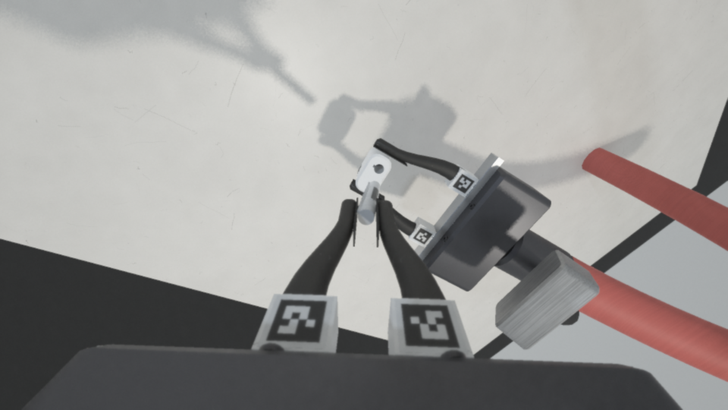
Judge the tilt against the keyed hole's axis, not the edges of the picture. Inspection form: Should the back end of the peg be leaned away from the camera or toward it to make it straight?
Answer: The back end should be leaned 8° away from the camera.
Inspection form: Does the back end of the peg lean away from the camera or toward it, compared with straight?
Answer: The back end leans 8° toward the camera.
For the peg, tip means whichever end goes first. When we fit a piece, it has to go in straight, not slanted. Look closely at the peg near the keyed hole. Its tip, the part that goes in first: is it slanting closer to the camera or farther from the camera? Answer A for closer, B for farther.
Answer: B
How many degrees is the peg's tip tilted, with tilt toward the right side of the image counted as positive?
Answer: 3°
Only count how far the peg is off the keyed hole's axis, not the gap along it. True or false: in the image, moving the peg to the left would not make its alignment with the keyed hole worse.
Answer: False
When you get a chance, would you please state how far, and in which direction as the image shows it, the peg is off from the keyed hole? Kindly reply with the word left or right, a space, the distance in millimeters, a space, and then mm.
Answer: left 3.1 mm
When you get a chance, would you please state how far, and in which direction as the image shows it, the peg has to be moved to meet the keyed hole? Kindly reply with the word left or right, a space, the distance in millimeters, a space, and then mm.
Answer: right 3.1 mm
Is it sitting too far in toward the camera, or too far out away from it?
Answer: Too far out away from it
